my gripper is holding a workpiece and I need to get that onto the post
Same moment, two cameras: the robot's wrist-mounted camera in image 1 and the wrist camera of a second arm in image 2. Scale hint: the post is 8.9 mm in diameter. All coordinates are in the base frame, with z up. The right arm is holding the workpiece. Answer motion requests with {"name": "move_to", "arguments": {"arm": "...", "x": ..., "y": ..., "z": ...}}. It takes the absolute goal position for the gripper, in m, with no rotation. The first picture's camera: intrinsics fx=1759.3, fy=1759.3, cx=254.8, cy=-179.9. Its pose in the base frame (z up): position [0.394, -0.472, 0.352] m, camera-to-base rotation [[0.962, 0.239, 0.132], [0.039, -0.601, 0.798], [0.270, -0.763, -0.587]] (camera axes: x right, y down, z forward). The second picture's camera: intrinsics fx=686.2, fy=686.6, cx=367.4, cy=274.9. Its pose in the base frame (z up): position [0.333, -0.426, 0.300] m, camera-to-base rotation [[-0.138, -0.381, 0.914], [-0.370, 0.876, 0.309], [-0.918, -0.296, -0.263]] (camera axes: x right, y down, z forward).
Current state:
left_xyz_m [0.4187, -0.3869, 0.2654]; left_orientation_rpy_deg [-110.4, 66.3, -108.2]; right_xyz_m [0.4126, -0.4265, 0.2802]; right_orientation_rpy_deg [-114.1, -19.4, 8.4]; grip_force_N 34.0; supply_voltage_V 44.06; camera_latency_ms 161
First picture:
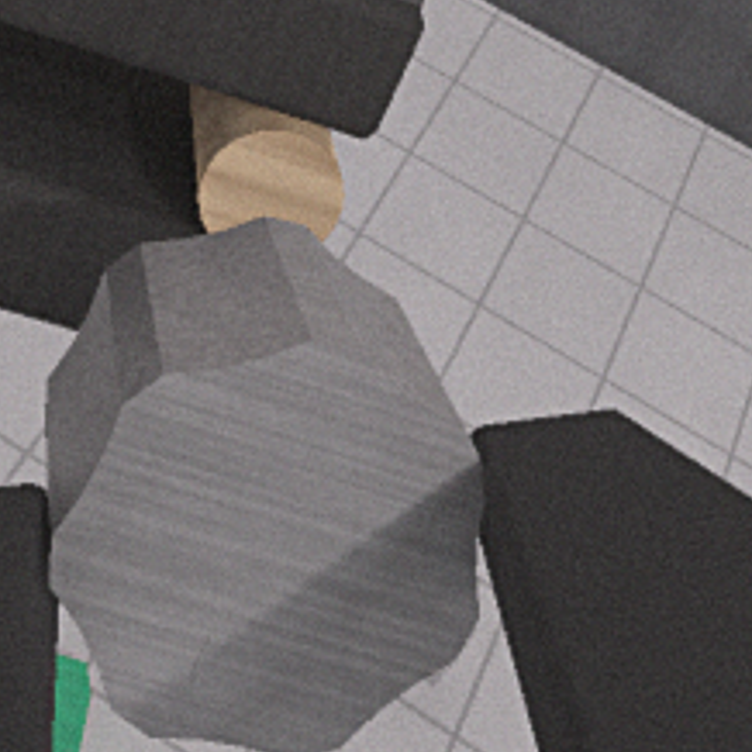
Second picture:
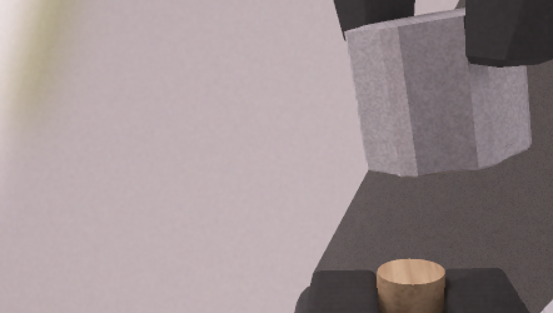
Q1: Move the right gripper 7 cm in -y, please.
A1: {"name": "move_to", "arguments": {"arm": "right", "x": 0.4126, "y": -0.4965, "z": 0.2802}}

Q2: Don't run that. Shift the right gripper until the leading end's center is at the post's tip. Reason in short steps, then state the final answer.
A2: Now at [0.4126, -0.4265, 0.2802]
Move by [0.0023, 0.0161, -0.0026]
x: 0.4126 + 0.0023 = 0.4149
y: -0.4265 + 0.0161 = -0.4104
z: 0.2802 - 0.0026 = 0.2776
=> {"name": "move_to", "arguments": {"arm": "right", "x": 0.4149, "y": -0.4104, "z": 0.2776}}

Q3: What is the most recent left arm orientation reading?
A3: [-110.4, 66.3, -108.2]
